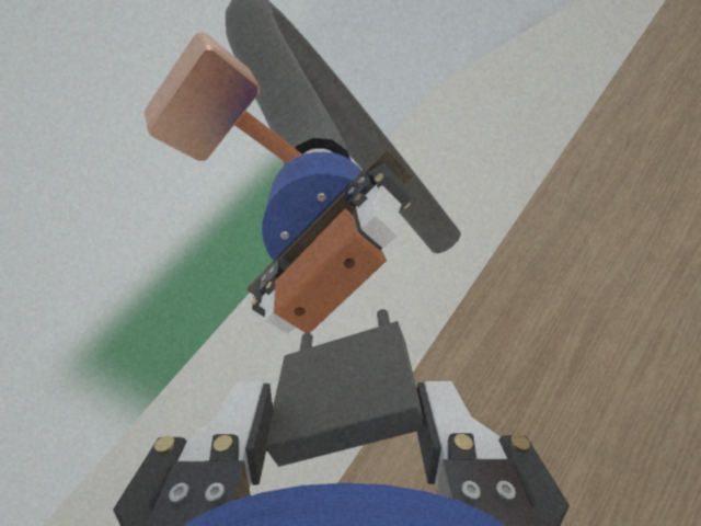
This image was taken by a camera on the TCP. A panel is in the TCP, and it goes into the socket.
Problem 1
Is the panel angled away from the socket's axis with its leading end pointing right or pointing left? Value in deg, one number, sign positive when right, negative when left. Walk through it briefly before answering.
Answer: Leading end at (344, 325)
50 mm back along its center line: (344, 418)
If it were straight, that would be at (363, 422)
The difference has a component of 18.9 px left
At about 3.1 px/mm, that's 18.9 / 3.1 = 6.1 mm
Its back end leans asin(6.1 / 50) = 7° that way, so its leading end points right
=> 7
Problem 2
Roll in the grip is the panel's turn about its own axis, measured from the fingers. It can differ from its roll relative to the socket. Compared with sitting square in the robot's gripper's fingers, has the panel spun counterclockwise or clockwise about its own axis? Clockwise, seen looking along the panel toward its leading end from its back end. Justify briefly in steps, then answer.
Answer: Across its leading end, its midline runs from (302, 338) to (387, 311)
Square in the fingers, that would run from (298, 325) to (389, 325)
So it's rolled about 21° counterclockwise
=> counterclockwise
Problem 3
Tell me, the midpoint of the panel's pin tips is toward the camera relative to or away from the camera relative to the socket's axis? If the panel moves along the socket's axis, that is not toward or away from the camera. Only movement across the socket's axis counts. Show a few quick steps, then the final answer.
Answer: Leading end at (344, 325), socket at (323, 288)
Gap along the axis ≈ 20.2 mm
Pushed straight in, it lands at (339, 299)
Its miss has a component of 13.8 px away from the camera
Scale that way ≈ 1.7 px/mm
Offset = 13.8 / 1.7 = 8.1 mm
=> away
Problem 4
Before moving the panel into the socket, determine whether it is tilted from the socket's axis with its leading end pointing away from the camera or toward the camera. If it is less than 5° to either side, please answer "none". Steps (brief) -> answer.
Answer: If it were straight, the panel would be seen about 39° from end-on
It's seen about 36° from end-on
Its back end leans 39 - 36 = 3° toward the camera, so its leading end points away from the camera
=> none
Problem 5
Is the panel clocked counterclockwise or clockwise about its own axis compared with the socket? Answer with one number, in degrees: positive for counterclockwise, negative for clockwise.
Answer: -26
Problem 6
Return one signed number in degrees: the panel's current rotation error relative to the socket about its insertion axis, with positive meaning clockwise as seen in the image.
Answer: 26
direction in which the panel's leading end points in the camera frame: [-0.01, -0.44, 0.90]
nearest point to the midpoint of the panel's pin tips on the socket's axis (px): (327, 313)
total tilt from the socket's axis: 8°
